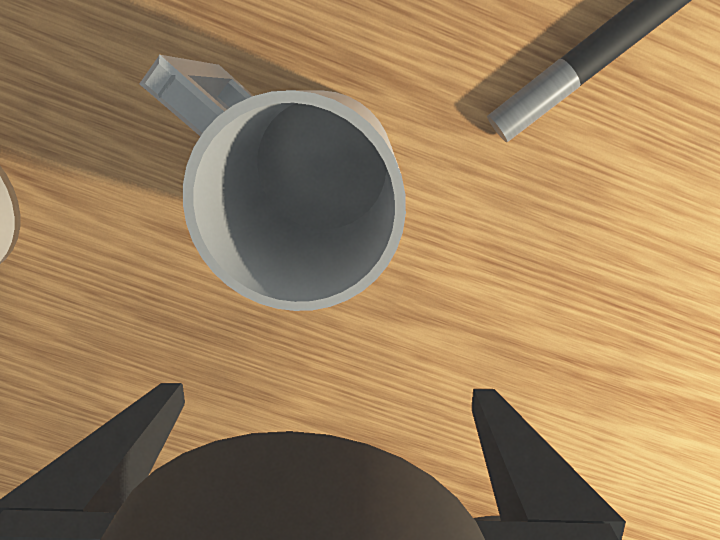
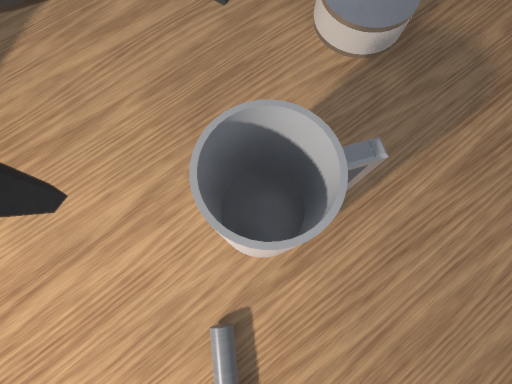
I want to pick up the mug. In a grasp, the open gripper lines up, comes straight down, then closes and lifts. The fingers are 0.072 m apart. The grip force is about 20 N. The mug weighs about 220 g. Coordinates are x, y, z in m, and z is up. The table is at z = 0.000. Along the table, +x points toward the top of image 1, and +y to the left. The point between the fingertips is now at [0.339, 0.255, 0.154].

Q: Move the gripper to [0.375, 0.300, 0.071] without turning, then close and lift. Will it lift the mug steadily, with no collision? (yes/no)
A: yes
